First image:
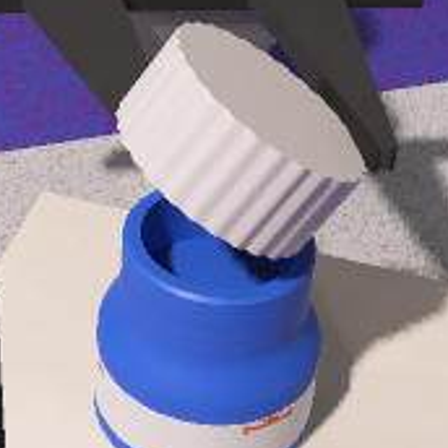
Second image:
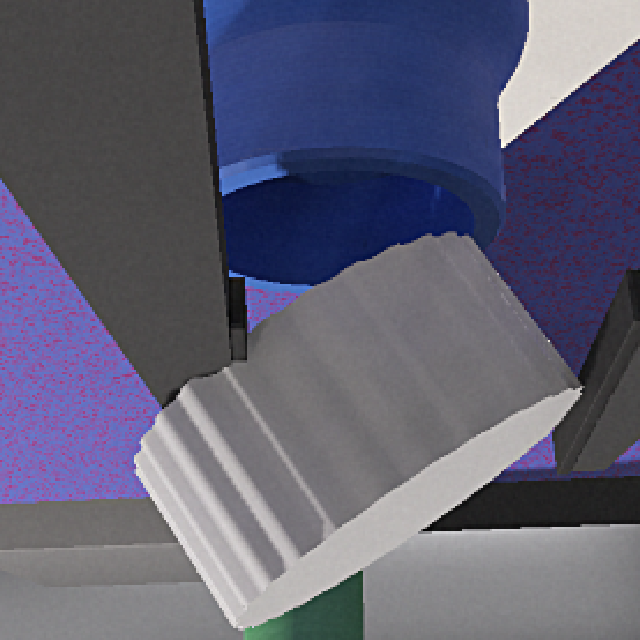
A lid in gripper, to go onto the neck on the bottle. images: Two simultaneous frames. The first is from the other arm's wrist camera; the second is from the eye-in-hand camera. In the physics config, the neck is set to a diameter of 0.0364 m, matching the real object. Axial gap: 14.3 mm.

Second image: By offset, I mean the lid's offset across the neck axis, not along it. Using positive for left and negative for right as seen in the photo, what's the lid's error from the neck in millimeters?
+2.9 mm

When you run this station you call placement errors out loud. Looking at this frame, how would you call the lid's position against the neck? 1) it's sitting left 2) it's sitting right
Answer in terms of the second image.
1

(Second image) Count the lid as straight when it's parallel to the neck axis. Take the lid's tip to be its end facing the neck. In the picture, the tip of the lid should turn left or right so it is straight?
right

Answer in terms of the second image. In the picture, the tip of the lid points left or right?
left
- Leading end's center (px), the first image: (210, 173)
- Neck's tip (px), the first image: (219, 235)
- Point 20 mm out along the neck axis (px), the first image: (229, 147)
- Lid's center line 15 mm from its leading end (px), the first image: (260, 113)
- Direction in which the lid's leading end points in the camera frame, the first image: [-0.57, 0.75, 0.34]
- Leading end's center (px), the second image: (308, 364)
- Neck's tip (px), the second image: (332, 234)
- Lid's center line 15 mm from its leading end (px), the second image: (391, 483)
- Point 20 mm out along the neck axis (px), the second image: (338, 417)
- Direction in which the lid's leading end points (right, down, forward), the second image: [-0.54, -0.80, 0.24]
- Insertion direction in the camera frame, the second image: [-0.02, -0.96, 0.27]
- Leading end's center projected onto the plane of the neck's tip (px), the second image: (305, 235)
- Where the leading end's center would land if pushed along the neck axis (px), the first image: (204, 235)
